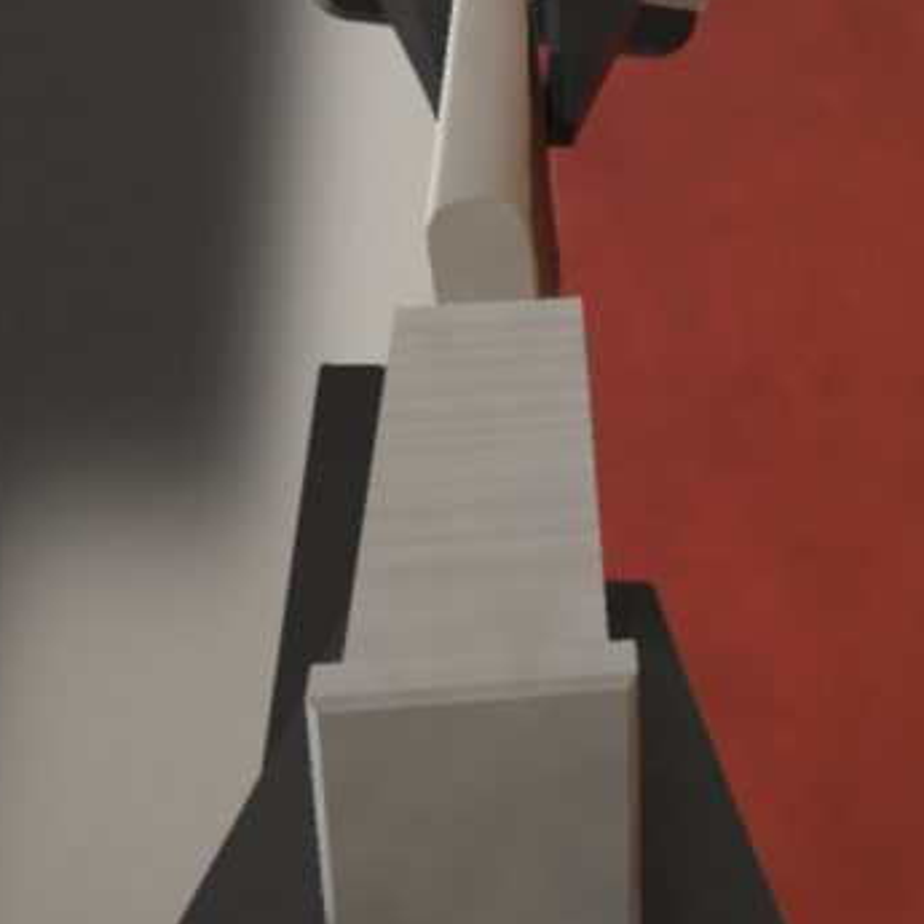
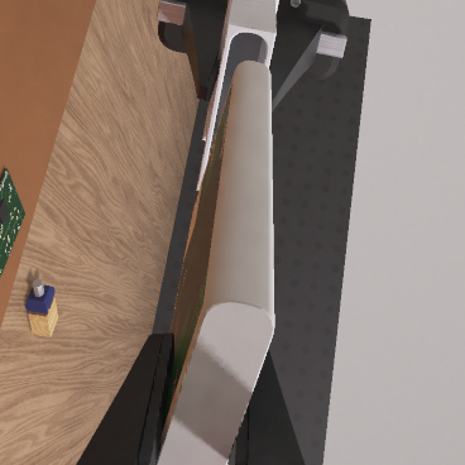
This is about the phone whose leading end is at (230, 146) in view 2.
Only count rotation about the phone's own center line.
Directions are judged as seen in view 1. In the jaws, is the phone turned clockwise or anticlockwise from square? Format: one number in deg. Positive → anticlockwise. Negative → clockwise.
14.9
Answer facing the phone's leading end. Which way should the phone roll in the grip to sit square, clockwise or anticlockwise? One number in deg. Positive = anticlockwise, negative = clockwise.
-14.9
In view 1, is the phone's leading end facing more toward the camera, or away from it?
toward
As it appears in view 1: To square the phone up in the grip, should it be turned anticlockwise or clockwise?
clockwise
